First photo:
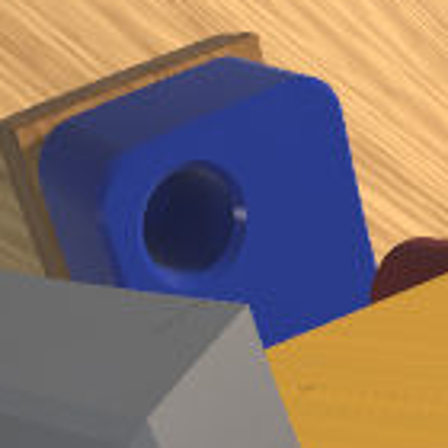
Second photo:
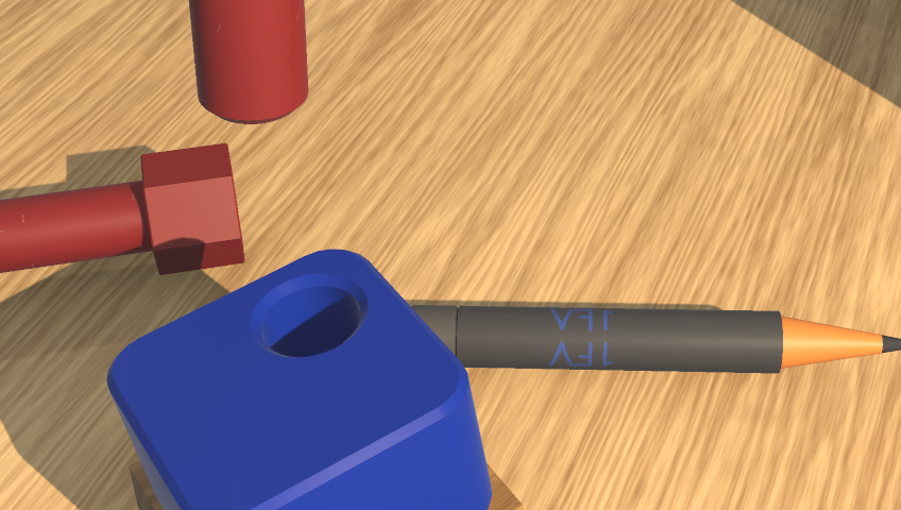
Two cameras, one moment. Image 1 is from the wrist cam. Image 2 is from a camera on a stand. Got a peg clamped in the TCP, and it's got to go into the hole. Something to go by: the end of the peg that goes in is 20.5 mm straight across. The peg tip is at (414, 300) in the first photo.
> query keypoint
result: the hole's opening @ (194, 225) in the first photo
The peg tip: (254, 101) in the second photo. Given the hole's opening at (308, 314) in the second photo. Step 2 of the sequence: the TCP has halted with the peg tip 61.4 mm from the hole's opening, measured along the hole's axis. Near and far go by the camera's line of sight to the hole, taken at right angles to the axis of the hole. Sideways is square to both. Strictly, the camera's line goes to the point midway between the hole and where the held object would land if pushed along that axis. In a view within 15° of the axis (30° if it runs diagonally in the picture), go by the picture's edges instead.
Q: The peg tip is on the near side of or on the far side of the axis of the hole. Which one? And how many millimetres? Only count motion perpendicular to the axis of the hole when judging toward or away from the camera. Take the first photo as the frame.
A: far side, 5.7 mm

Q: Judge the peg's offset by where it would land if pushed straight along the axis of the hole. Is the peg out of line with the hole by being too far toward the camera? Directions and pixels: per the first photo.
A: No

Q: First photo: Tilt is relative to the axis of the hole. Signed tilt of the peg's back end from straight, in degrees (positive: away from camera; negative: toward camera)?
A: -8°

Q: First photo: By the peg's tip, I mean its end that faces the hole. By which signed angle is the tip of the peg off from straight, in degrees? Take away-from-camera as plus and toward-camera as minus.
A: +8°

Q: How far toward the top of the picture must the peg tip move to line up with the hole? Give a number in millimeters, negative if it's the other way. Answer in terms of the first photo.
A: -5.3

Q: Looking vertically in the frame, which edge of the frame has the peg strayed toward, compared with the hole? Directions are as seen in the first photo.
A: The top edge

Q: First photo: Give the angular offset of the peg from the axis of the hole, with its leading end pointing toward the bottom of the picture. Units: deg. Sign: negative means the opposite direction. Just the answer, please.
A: 8

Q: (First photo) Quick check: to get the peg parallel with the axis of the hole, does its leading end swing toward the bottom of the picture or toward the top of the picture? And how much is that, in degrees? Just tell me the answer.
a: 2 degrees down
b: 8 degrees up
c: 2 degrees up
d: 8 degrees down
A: b
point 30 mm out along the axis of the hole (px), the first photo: (271, 266)
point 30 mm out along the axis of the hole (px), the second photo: (277, 209)
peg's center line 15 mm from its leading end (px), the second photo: (249, 29)
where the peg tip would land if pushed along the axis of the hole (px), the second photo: (322, 334)
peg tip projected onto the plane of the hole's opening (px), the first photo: (224, 212)
